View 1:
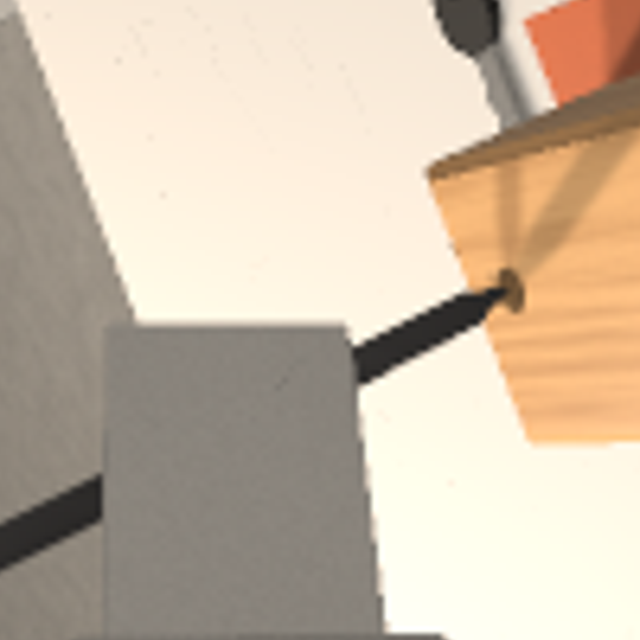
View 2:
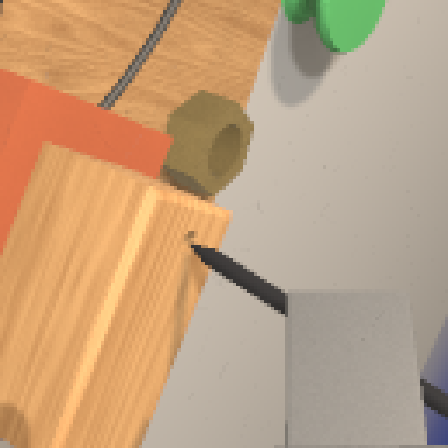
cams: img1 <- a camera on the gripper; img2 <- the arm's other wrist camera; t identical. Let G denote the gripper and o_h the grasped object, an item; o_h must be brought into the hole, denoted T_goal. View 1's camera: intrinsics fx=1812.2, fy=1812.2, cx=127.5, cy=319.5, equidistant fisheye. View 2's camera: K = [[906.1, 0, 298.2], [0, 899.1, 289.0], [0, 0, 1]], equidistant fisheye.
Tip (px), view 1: (506, 289)
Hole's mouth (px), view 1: (508, 288)
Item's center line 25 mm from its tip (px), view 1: (325, 383)
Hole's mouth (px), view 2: (188, 243)
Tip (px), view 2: (189, 243)
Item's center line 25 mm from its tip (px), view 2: (291, 308)
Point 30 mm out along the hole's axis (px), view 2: (320, 303)
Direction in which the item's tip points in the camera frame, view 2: [-0.79, -0.50, 0.35]
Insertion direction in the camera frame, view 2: [-0.84, -0.38, 0.38]
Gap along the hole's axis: 0.2 mm
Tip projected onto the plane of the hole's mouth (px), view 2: (188, 243)
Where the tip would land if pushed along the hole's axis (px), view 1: (507, 289)
